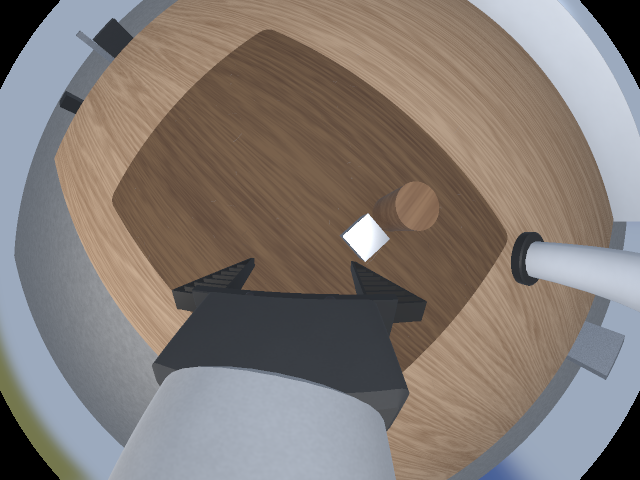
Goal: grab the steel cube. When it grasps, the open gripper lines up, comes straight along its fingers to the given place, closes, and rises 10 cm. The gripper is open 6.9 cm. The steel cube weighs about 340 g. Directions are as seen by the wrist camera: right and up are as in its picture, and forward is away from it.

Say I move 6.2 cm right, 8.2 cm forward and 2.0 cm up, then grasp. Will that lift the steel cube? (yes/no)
yes
